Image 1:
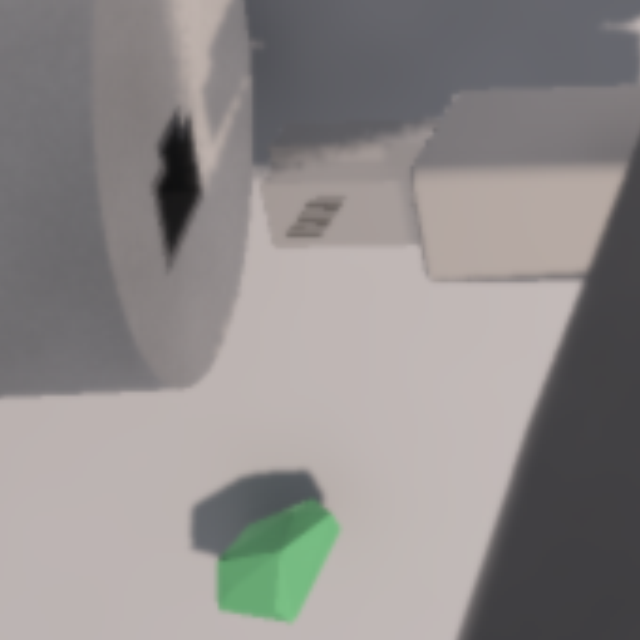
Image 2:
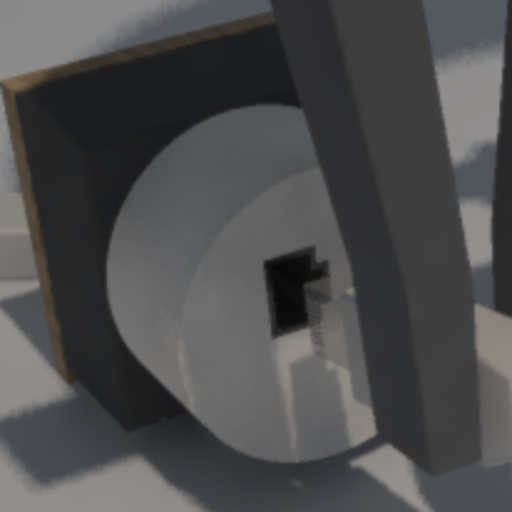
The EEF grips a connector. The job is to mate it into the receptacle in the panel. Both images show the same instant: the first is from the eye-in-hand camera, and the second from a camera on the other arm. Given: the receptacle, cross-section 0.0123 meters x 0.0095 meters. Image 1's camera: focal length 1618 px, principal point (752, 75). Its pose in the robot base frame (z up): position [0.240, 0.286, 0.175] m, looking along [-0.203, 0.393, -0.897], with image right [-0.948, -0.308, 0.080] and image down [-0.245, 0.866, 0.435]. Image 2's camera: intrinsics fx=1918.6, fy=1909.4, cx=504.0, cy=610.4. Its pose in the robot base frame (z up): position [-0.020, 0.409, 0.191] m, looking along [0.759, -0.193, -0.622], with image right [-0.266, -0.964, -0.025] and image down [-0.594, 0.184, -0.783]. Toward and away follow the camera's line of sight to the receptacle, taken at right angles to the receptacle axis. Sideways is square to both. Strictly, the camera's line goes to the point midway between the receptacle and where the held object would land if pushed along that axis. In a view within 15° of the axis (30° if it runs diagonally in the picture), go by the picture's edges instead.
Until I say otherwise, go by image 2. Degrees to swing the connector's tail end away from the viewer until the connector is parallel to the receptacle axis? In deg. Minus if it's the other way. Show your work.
Tip at (324, 313)
30 mm back along its center line: (432, 362)
If it were straight, that would be at (423, 394)
The difference has a component of 11.7 px toward the viewer
At about 5.0 px/mm, that's 11.7 / 5.0 = 2.3 mm
Its tail end leans asin(2.3 / 30) = 4° that way, so its tip points away from the viewer
So: +4

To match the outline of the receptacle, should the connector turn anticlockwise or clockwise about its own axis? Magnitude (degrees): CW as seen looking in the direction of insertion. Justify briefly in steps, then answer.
Across its tip, its midline runs from (320, 278) to (329, 347)
Matched to the receptacle, that would run from (319, 279) to (330, 346)
So it's rolled about 2° clockwise
So: anticlockwise, 2 deg

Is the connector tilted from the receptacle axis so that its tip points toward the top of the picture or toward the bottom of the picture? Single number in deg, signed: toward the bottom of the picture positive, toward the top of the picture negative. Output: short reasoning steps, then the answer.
Tip at (324, 313)
30 mm back along its center line: (432, 362)
If it were straight, that would be at (423, 394)
The difference has a component of 30.4 px toward the top of the picture
At about 6.72 px/mm, that's 30.4 / 6.72 = 4.5 mm
Its tail end leans asin(4.5 / 30) = 9° that way, so its tip points toward the bottom of the picture
So: +9

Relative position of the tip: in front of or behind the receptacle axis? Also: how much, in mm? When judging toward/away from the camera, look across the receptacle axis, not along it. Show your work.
Image 2: tip at (324, 313), receptacle at (293, 292)
Image 1: tip at (286, 187), receptacle at (178, 190)
Let g be the gap along the axis, d the offset away from image 2's camera, and s the offset downward in image 2
s ≈ -0.7 mm
In image 2 it looks 5.9 mm out along the axis: 0.61 g + 0.79 d = 5.9
In image 1 it looks 9.6 mm out along the axis: 0.96 g + 0.1 d + 0.25 s = 9.6
Solving: g = 10.2 mm, d = -0.4 mm
So: in front, 0.4 mm
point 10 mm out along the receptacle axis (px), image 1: (286, 186)
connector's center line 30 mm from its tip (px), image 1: (599, 179)
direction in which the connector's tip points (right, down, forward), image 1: [-0.99, 0.03, 0.10]
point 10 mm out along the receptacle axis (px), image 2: (323, 317)
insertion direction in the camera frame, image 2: [-0.55, -0.51, 0.66]
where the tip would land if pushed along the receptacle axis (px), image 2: (294, 288)
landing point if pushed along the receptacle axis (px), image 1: (176, 191)
